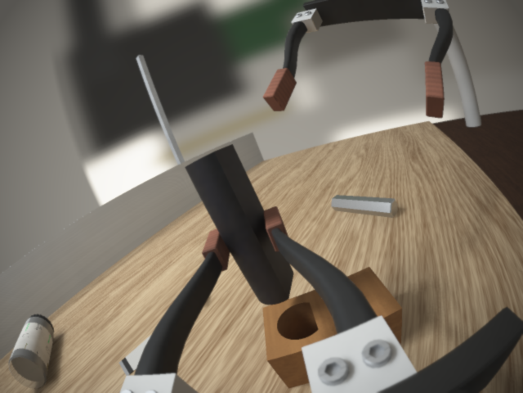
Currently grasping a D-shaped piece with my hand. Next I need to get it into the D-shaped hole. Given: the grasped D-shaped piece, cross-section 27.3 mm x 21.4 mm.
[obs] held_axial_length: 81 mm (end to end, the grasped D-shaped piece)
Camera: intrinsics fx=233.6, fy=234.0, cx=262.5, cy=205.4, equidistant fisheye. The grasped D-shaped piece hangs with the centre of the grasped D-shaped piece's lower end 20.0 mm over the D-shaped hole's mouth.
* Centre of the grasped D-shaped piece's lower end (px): [278, 287]

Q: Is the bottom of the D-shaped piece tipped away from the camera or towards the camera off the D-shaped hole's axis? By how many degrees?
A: Towards, 2.7°

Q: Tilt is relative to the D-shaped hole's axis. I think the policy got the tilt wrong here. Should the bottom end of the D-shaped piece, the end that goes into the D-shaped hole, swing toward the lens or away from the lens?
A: away
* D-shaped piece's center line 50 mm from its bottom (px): [239, 211]
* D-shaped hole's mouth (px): [300, 320]
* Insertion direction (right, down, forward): [0.36, 0.88, 0.31]
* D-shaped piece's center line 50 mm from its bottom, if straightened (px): [244, 211]

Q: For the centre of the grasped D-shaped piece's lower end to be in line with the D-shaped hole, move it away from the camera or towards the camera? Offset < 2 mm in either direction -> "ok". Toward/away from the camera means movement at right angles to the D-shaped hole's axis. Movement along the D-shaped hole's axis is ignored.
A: Towards

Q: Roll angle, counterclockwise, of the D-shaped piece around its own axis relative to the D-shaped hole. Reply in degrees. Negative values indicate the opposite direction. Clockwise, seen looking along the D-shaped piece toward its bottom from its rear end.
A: -16.8
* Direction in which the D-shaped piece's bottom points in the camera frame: [0.41, 0.87, 0.26]

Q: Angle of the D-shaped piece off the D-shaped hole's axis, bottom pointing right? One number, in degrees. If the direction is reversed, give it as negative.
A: 2.8
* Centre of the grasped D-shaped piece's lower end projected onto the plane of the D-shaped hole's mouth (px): [289, 310]
